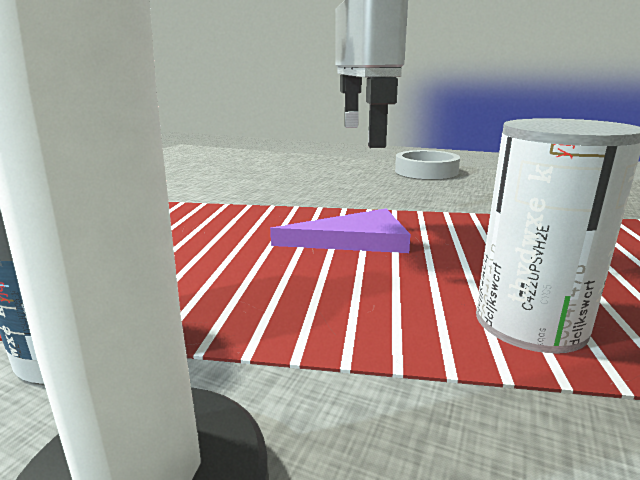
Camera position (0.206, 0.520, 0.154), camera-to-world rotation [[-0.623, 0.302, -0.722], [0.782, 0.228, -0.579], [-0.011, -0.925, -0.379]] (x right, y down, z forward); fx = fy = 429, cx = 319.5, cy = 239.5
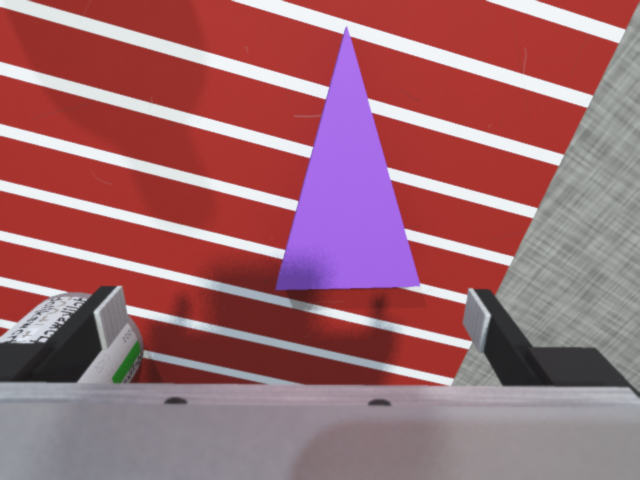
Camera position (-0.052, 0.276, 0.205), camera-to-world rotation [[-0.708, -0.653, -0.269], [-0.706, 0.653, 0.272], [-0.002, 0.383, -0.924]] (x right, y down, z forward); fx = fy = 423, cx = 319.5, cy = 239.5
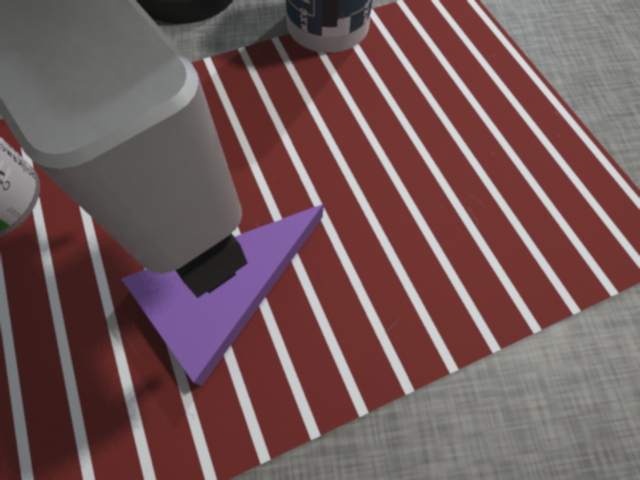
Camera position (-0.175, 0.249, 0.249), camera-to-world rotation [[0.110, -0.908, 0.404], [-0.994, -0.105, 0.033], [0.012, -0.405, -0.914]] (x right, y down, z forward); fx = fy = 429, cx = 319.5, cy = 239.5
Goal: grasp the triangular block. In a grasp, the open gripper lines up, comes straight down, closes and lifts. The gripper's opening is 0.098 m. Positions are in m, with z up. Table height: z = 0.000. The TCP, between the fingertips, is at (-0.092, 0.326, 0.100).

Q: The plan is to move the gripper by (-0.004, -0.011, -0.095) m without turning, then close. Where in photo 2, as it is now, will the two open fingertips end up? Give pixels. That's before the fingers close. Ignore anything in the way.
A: (227, 194) and (426, 196)

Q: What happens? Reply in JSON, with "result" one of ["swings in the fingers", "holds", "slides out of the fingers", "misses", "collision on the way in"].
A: {"result": "holds"}

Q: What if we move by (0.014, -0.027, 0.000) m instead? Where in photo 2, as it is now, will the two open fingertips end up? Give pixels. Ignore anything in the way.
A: (141, 208) and (513, 211)

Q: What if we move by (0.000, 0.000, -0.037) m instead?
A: (168, 251) and (433, 253)
